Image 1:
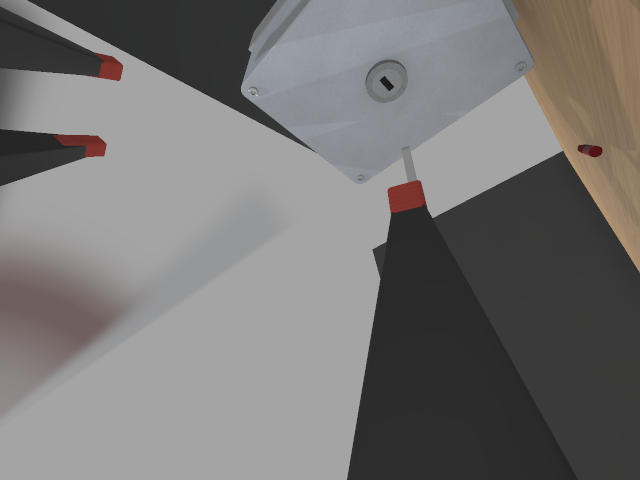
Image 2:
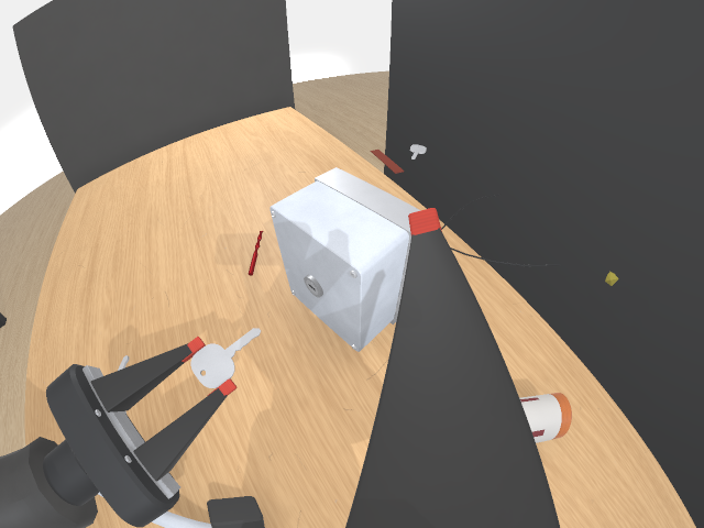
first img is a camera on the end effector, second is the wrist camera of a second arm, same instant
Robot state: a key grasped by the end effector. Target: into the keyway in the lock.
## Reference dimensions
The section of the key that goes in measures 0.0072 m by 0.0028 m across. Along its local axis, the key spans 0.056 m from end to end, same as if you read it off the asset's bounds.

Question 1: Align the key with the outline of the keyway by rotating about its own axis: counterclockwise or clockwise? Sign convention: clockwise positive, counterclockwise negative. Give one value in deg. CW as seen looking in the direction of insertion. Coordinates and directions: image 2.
-23
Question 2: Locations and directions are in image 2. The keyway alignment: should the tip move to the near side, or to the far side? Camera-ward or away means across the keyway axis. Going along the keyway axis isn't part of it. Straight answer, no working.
near side
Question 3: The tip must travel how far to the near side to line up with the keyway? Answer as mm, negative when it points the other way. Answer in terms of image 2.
1.9
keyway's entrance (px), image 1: (386, 83)
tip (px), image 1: (405, 149)
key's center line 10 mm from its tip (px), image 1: (409, 168)
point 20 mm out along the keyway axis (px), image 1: (391, 108)
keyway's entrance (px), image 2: (312, 287)
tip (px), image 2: (260, 329)
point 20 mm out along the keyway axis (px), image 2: (291, 303)
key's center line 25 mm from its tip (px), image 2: (231, 351)
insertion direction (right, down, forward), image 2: [0.70, -0.54, 0.47]
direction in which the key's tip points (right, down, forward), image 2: [0.70, -0.54, 0.47]
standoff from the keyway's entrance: 49.2 mm
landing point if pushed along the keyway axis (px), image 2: (312, 289)
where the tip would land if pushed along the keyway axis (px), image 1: (390, 79)
